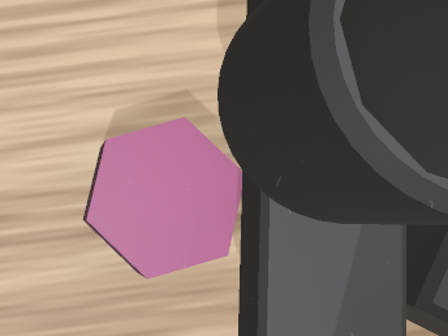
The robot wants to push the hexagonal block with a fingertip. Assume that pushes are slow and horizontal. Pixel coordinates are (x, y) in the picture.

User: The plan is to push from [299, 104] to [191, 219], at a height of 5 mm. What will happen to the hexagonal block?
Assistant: It slides, and turns clockwise by about 40° (seen from above).
